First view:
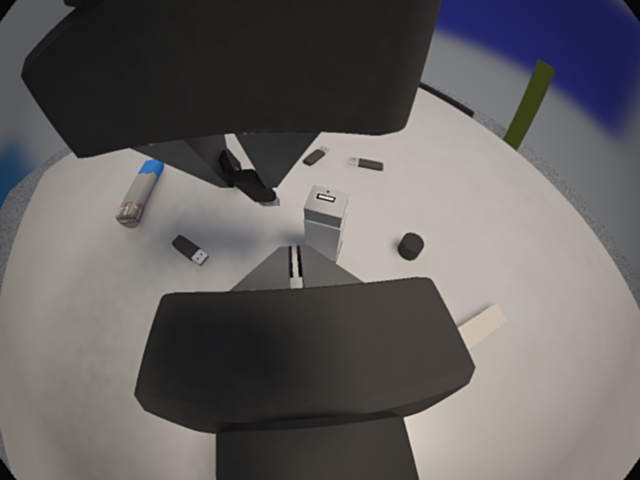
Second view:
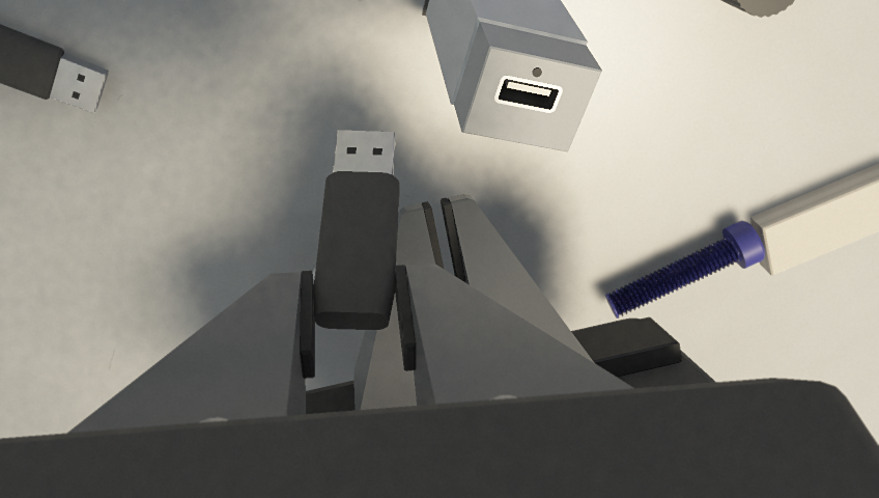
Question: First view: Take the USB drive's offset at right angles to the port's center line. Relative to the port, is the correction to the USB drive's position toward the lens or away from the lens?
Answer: Away from the lens

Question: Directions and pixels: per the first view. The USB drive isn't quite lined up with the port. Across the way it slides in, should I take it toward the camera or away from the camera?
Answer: away

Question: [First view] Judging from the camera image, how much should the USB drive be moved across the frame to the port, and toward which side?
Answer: 35.3 mm toward the right

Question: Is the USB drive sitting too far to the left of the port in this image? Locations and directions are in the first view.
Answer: Yes

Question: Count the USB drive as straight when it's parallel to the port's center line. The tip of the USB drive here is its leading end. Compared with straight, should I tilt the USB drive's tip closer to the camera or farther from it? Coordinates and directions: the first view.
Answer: Closer to the camera.

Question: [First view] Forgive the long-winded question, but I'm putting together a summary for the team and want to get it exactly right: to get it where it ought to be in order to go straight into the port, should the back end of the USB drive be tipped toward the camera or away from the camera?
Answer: Away

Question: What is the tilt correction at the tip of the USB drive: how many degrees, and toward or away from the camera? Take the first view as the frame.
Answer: 17° toward the camera

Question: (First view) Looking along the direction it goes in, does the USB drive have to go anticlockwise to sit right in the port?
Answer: No

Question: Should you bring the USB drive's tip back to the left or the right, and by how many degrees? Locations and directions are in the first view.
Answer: The left, 10°

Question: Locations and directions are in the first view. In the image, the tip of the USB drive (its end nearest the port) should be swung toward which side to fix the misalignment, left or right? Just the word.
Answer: left
